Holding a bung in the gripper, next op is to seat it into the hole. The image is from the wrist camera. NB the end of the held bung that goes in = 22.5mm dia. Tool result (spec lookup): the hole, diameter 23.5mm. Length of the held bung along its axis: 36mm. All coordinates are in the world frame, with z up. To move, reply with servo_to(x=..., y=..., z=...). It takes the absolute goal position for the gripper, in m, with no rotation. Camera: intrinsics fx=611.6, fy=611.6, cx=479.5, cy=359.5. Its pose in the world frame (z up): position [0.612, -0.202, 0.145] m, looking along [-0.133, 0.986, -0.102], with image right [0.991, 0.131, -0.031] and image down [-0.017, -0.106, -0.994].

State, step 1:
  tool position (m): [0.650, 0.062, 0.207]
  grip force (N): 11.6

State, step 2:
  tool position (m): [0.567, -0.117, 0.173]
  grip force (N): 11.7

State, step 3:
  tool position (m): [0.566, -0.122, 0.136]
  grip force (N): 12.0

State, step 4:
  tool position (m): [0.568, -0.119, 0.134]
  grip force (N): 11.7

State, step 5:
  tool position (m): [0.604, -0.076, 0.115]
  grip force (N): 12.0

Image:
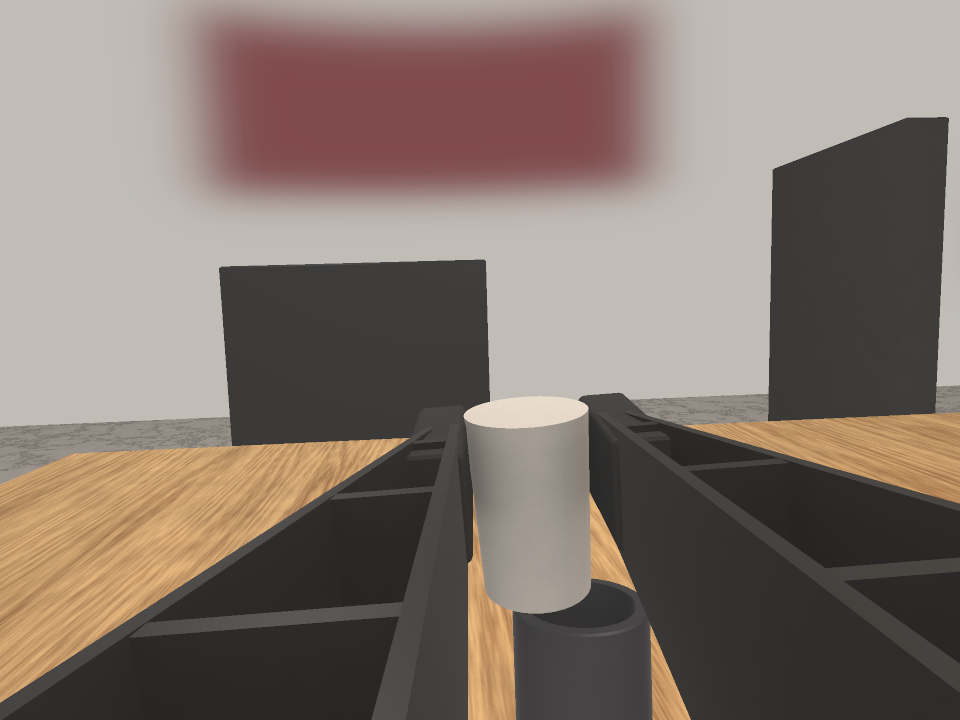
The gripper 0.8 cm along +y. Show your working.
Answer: Now at [0.604, -0.076, 0.115]
Move by [0.000, 0.008, 0.000]
x: 0.604 + 0.000 = 0.604
y: -0.076 + 0.008 = -0.068
z: 0.115 + 0.000 = 0.115
Final answer: servo_to(x=0.604, y=-0.068, z=0.115)
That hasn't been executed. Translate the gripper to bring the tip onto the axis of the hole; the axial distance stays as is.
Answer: servo_to(x=0.612, y=-0.067, z=0.114)
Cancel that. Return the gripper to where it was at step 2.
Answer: servo_to(x=0.567, y=-0.117, z=0.173)
